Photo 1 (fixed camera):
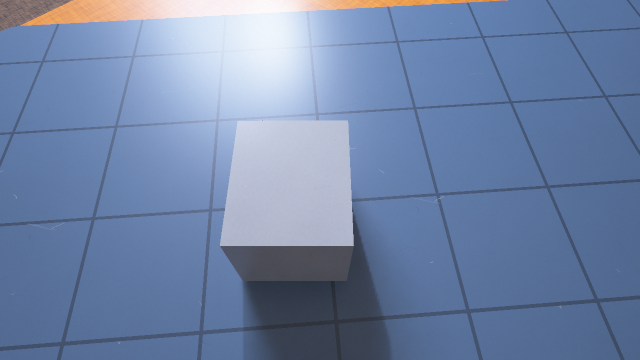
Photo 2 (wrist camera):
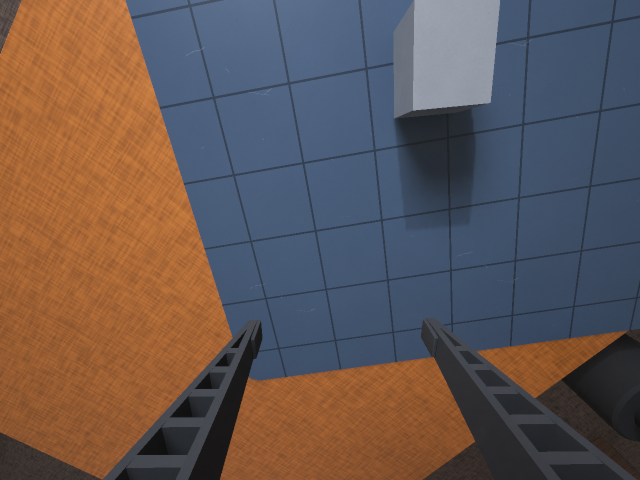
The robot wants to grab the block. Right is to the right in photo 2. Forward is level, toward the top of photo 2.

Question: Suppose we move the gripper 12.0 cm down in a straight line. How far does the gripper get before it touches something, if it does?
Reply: About 11.1 cm
